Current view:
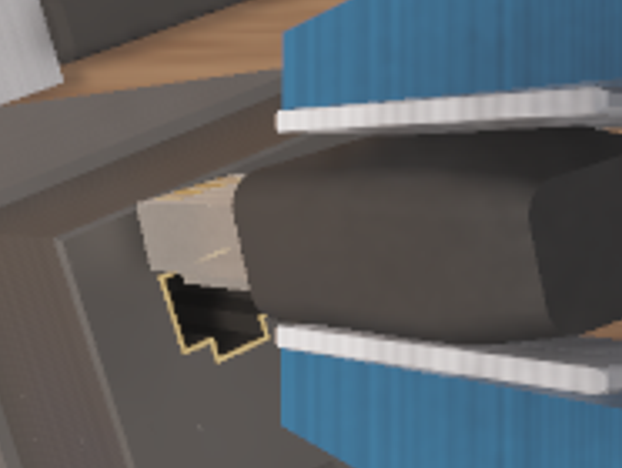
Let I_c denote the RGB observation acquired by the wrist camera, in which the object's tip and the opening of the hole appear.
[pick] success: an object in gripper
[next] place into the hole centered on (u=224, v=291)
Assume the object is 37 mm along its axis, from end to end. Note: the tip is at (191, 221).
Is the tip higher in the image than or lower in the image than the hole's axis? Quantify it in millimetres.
Higher, 6.6 mm
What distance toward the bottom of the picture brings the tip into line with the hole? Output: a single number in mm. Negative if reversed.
6.6
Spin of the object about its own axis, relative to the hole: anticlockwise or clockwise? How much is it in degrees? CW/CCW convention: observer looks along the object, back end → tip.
Clockwise, 6°
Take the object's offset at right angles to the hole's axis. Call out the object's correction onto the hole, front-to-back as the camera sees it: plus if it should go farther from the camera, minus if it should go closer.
+5.3 mm
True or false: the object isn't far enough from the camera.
True
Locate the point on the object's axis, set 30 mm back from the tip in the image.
(502, 233)
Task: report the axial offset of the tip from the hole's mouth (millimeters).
1.1 mm
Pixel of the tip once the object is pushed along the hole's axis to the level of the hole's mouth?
(183, 221)
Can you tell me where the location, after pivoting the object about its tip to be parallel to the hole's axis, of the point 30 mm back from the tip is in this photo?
(502, 233)
